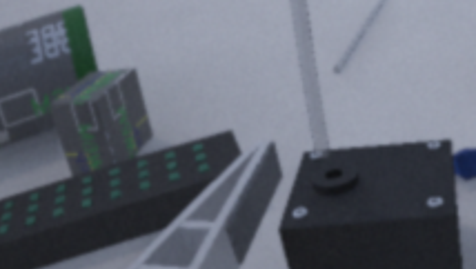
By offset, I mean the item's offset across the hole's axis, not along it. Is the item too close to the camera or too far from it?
Too close

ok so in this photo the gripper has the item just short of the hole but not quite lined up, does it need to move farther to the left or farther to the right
farther to the right

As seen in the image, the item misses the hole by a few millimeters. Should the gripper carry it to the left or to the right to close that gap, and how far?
To the right, 1.9 mm
